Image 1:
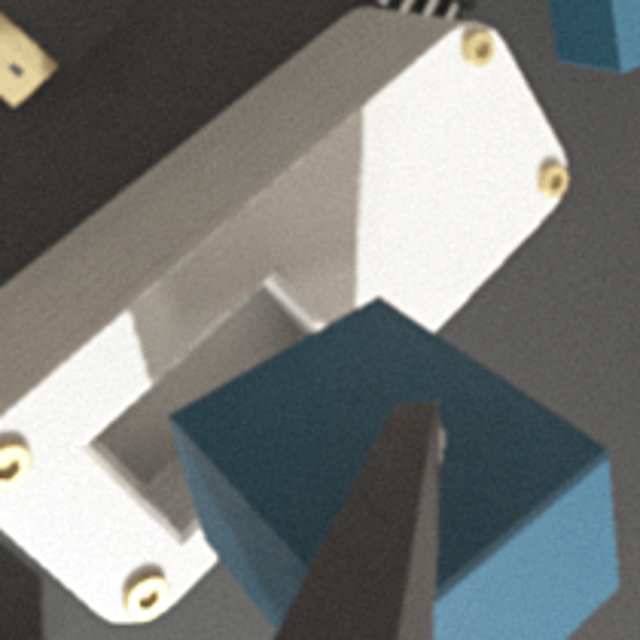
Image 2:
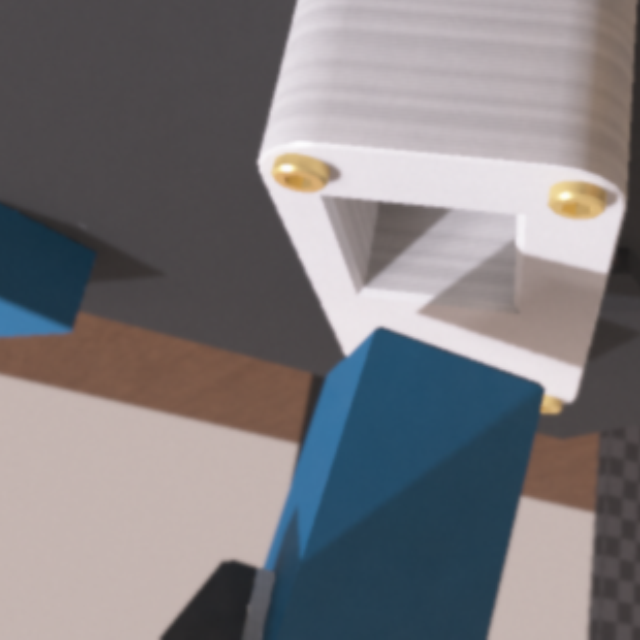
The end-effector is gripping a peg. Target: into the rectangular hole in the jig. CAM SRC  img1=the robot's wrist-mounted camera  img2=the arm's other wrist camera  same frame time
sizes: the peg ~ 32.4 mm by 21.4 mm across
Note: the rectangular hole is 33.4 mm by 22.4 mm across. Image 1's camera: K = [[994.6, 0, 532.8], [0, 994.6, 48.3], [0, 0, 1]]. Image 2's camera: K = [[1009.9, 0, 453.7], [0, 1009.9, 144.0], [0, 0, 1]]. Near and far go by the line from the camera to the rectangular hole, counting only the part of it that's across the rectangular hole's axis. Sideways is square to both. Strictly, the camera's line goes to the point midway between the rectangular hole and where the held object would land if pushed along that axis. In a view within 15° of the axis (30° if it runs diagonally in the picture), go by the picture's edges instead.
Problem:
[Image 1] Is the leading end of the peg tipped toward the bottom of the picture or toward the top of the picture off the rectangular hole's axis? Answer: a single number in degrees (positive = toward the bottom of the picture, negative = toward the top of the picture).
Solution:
0
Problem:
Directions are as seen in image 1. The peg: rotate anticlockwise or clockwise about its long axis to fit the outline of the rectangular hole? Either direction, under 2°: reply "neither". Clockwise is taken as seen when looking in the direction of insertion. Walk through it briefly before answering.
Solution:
Across its leading end, its midline runs from (189, 474) to (383, 354)
Matched to the rectangular hole, that would run from (203, 500) to (373, 329)
So it's rolled about 19° clockwise
Answer: Anticlockwise
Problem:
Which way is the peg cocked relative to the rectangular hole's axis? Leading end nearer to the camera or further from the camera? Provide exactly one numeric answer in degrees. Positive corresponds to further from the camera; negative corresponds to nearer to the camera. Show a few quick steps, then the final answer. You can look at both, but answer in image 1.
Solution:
Leading end at (292, 410)
30 mm back along its center line: (422, 527)
If it were straight, that would be at (405, 509)
The difference has a component of 26.2 px further from the camera
At about 6.21 px/mm, that's 26.2 / 6.21 = 4.2 mm
Its back end leans asin(4.2 / 30) = 8° that way, so its leading end points nearer to the camera
Answer: -8
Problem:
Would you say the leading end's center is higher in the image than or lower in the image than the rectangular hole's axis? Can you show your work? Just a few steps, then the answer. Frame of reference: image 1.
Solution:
Leading end at (292, 410), rectangular hole at (231, 403)
Gap along the axis ≈ 14.2 mm
Pushed straight in, it lands at (251, 374)
Its miss has a component of 35.5 px toward the top of the picture
Scale that way ≈ 7.29 px/mm
Offset = 35.5 / 7.29 = 4.9 mm
Answer: Higher
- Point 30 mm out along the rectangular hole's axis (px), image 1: (324, 494)
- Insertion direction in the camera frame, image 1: [-0.63, -0.10, 0.77]
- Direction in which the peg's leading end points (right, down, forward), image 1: [-0.68, -0.21, 0.70]
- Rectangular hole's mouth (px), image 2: (430, 260)
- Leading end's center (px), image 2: (427, 376)
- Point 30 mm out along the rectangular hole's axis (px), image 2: (396, 495)
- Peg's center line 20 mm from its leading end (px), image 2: (381, 534)
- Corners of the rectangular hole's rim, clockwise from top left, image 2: (329, 198), (516, 217), (513, 310), (362, 294)
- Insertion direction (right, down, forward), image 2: [0.13, -0.88, 0.46]
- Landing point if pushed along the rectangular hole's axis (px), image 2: (441, 274)
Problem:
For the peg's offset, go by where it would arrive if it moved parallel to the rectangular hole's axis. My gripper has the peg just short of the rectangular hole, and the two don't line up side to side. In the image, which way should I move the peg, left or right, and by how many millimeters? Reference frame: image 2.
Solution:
Left, 1.7 mm
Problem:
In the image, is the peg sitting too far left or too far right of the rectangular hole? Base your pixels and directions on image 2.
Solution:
Right
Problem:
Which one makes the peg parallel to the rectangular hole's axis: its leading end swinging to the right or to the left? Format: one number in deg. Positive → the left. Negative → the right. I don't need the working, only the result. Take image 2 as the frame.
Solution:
8
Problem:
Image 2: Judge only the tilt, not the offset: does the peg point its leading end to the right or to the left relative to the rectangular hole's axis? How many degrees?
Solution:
8° right
